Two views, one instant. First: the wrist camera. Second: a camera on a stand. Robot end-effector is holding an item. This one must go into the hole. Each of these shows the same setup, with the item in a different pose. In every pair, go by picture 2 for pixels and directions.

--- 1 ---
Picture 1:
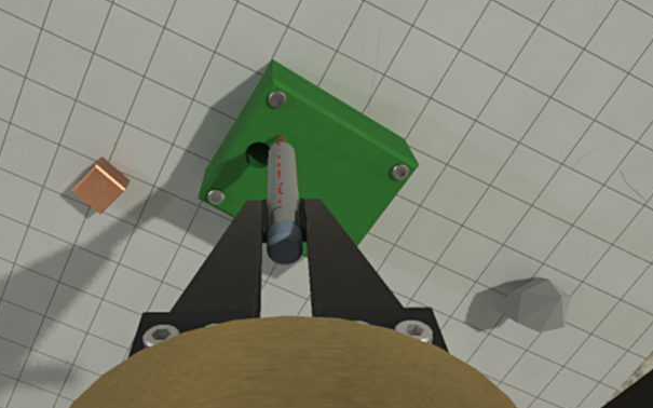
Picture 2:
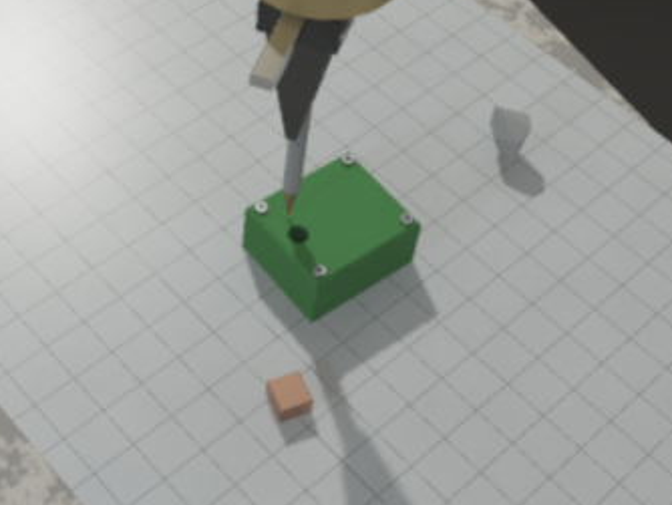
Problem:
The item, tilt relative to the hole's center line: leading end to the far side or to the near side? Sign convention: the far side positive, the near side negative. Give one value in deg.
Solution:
0
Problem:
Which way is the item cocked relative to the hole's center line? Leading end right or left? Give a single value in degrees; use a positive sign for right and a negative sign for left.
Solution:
0

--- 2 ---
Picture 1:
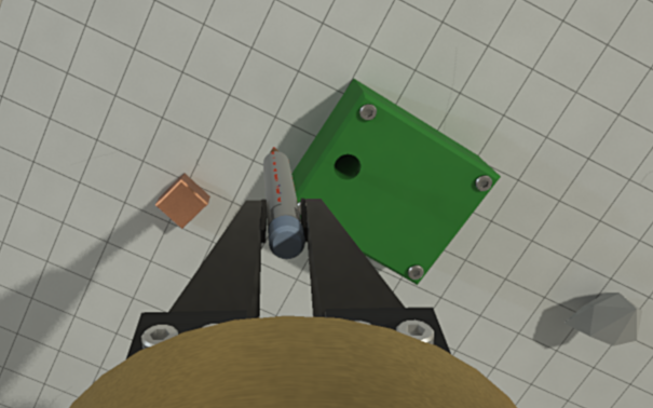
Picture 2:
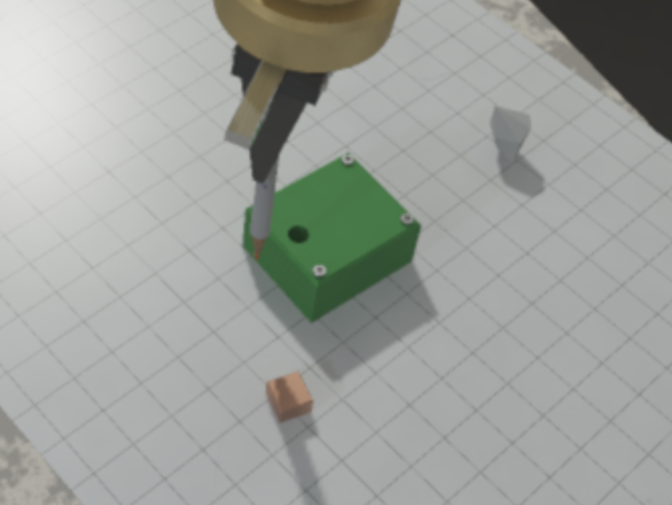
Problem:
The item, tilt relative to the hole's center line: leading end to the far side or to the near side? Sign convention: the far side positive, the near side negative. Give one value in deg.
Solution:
-2
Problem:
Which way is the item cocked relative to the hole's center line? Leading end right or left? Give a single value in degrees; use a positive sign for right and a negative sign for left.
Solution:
0

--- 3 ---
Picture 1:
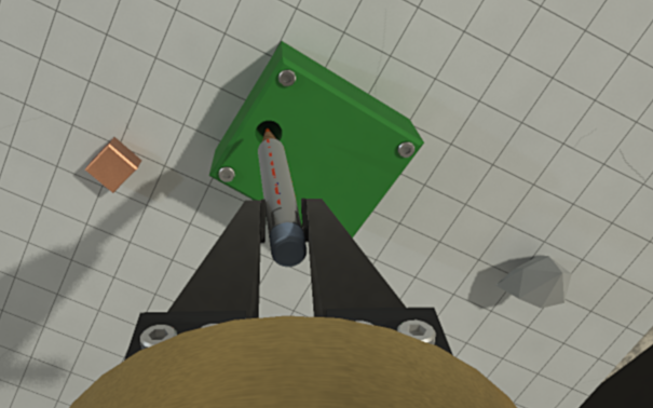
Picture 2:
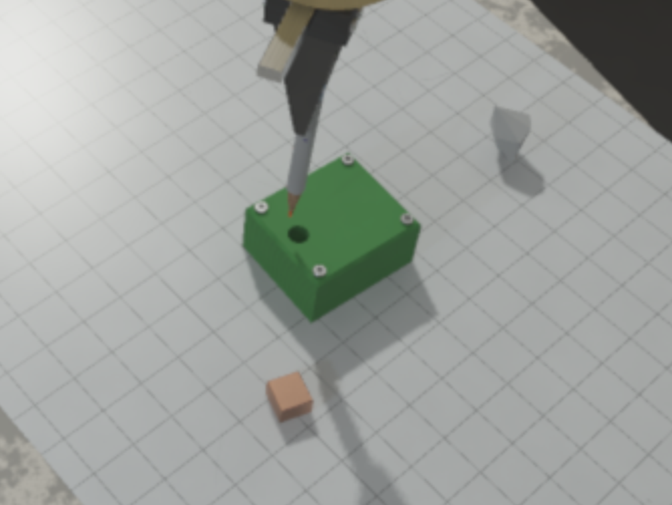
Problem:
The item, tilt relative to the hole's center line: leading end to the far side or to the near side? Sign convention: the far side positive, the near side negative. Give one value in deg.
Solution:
-4
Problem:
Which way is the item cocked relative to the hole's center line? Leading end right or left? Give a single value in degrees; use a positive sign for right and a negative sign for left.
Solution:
-2

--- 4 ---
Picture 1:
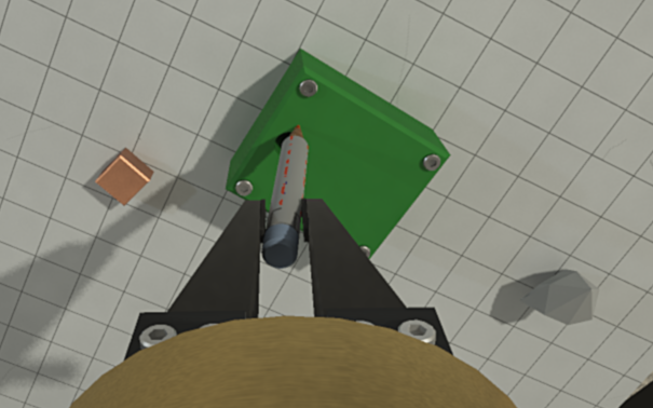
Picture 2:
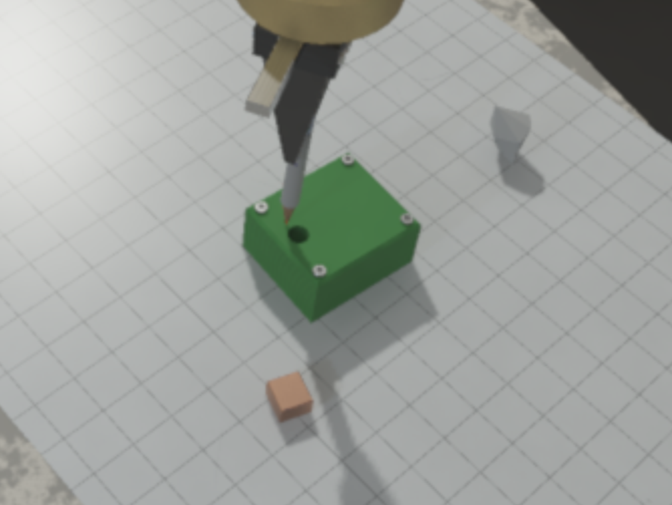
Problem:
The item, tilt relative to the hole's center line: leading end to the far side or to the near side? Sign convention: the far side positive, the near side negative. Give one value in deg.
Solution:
5
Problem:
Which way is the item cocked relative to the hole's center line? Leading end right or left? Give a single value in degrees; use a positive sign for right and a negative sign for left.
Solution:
-1

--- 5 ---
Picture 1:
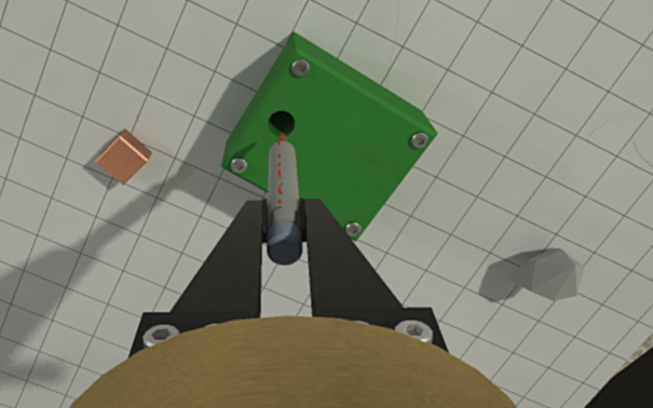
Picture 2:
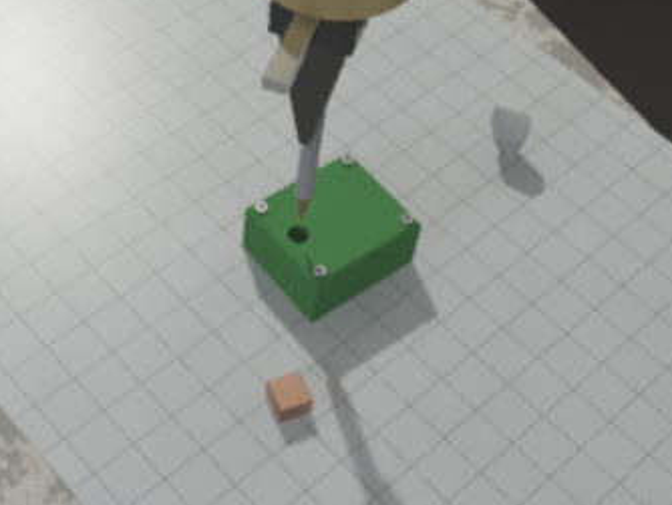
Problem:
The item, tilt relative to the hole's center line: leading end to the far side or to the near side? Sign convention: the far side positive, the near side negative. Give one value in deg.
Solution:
0
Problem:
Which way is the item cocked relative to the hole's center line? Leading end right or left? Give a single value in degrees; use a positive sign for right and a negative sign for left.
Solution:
0
